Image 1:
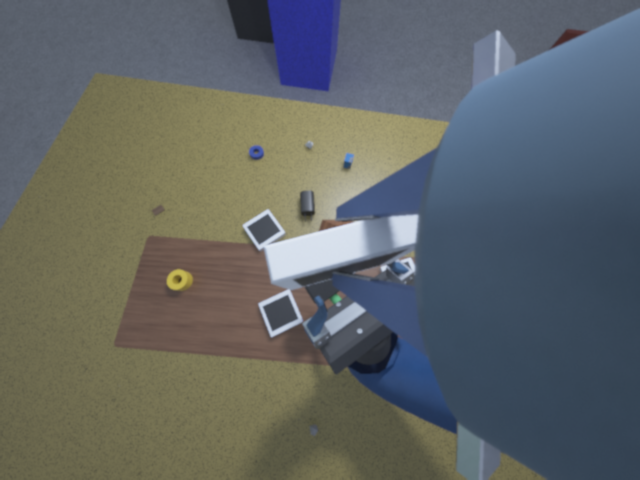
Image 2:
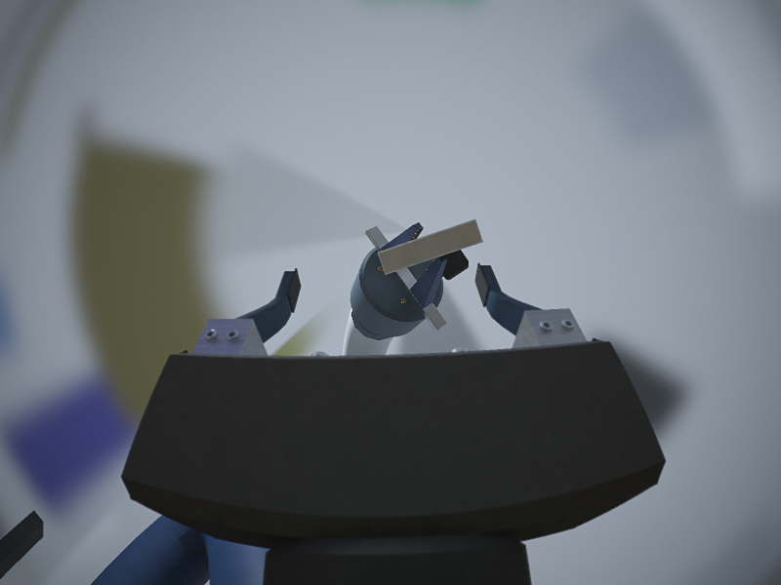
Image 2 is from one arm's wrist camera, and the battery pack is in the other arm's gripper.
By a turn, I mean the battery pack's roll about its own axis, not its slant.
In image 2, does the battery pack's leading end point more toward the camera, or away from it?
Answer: toward
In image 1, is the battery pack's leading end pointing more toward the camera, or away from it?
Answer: away
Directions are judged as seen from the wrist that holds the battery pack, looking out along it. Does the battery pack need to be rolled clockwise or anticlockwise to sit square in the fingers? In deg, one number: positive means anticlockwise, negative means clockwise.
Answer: -18
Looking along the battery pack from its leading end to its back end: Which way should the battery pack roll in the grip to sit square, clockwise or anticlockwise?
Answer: anticlockwise
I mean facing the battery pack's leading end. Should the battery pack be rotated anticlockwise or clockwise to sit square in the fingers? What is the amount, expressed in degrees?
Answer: 18 degrees anticlockwise
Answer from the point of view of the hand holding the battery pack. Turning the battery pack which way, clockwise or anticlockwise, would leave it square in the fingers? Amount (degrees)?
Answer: 18 degrees clockwise
